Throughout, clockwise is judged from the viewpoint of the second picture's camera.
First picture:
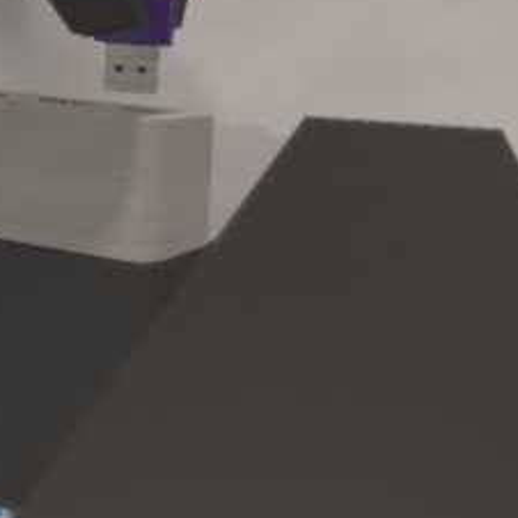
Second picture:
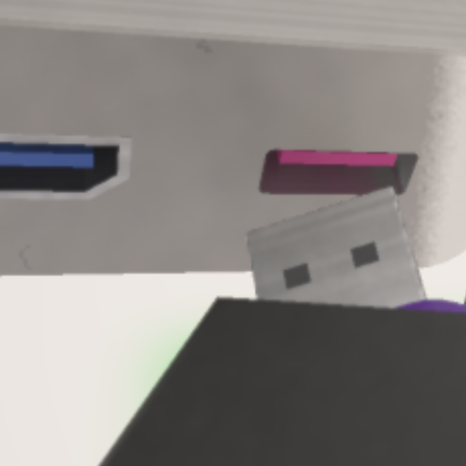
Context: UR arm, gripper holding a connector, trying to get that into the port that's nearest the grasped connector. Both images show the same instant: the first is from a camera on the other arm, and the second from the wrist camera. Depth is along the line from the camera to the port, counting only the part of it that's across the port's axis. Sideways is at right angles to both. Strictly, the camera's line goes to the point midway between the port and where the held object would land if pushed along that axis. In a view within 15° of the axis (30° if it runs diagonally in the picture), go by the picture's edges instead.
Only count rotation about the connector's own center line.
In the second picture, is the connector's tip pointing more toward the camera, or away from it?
Away

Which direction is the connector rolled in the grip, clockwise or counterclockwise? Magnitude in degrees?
17 degrees counterclockwise
